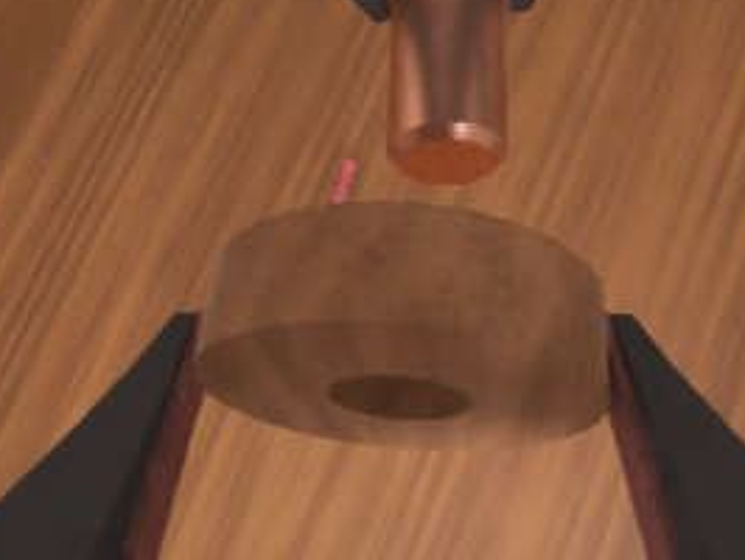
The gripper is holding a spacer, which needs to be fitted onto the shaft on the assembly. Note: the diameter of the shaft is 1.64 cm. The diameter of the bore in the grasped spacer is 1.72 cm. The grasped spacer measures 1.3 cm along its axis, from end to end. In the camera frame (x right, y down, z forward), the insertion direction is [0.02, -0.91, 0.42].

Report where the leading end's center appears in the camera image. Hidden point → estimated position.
[407, 297]
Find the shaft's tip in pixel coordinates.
[446, 163]
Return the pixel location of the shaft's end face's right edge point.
[496, 164]
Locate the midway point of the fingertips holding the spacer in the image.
[403, 328]
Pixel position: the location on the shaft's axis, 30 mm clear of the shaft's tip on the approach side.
[446, 390]
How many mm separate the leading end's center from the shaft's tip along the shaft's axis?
18 mm
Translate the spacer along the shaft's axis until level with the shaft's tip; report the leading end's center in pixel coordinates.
[410, 168]
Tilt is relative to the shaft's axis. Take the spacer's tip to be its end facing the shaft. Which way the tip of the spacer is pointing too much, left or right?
It points too much to the right.
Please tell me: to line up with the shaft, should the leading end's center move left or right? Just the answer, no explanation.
Right
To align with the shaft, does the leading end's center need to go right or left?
Right
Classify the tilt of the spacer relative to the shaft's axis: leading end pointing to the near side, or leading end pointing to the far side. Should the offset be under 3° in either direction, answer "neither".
Far side
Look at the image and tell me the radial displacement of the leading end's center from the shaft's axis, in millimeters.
5 mm
